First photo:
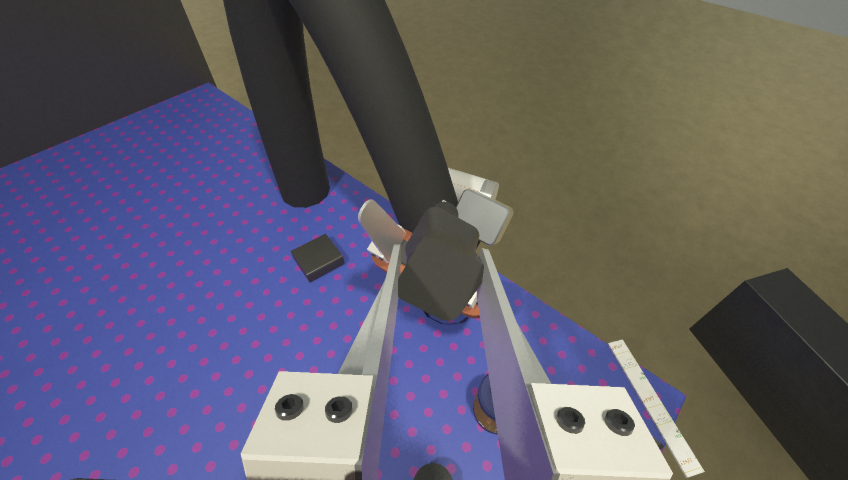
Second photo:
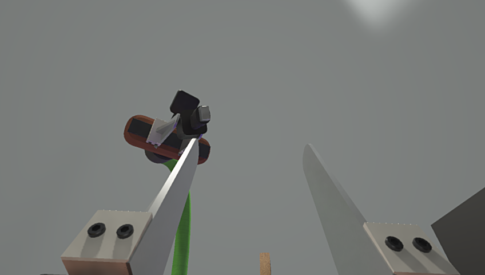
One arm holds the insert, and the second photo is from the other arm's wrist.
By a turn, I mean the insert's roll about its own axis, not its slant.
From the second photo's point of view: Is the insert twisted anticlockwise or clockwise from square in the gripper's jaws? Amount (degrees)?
26 deg anticlockwise

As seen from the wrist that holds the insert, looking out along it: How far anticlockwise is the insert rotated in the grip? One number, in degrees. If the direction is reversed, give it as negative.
-26

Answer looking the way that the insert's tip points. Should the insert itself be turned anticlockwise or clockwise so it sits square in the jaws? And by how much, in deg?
26 deg anticlockwise

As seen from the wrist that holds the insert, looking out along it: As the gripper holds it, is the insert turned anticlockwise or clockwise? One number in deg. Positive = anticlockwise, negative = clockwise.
-26
